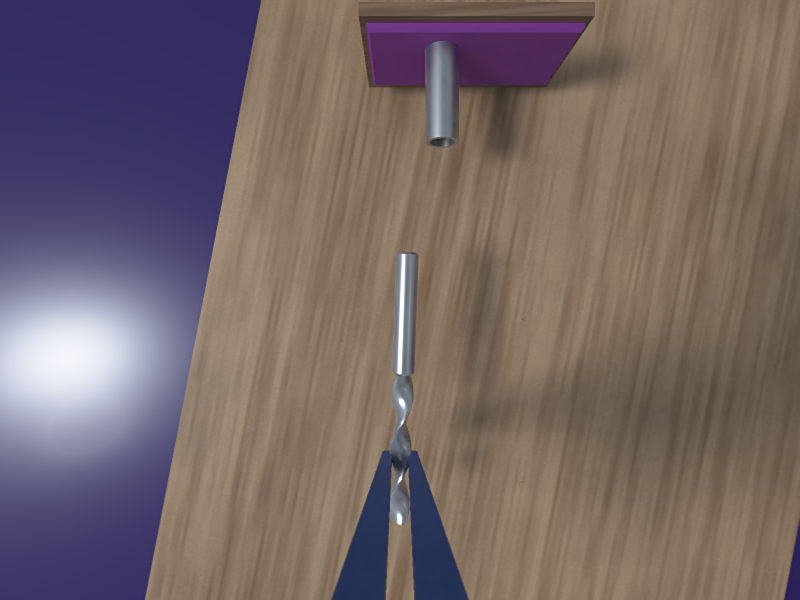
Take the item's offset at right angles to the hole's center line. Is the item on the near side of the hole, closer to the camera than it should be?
Yes

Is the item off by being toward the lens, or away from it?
Toward the lens, 6.3 mm.

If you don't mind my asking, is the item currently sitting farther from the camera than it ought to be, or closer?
closer

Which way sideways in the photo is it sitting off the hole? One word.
left

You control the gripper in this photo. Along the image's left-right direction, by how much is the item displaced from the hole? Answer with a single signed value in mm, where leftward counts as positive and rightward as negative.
+11.7 mm

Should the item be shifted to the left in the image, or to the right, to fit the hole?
It should be shifted to the right.

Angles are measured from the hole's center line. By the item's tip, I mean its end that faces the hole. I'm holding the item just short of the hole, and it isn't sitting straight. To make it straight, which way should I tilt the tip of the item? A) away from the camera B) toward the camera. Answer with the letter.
A

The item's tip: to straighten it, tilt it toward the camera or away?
Away, by 2°.

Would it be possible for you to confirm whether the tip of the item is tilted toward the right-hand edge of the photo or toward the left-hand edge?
It is tilted toward the right-hand edge.

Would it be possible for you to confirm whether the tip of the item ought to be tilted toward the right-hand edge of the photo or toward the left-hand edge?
It ought to be tilted toward the left-hand edge.

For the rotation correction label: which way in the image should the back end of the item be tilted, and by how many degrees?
Right, 2°
